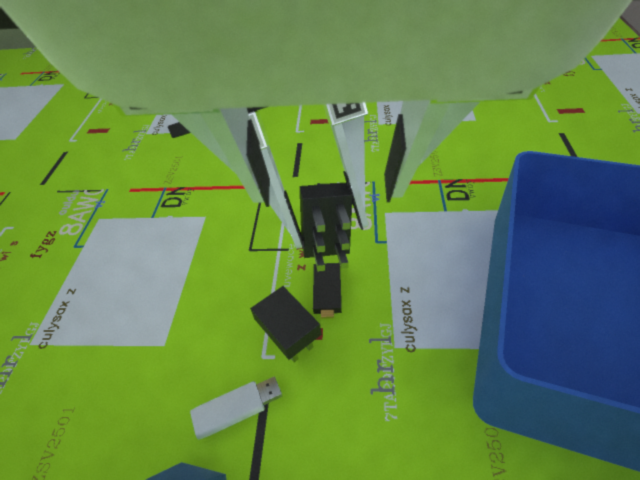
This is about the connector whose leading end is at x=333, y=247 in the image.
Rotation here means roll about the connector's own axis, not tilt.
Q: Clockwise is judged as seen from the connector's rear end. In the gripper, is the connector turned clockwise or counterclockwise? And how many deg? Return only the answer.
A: 15.4 degrees counterclockwise

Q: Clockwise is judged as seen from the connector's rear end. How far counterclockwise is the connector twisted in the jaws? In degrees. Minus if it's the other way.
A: 15.4

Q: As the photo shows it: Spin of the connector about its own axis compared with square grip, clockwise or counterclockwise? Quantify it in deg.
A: 15.4 degrees clockwise
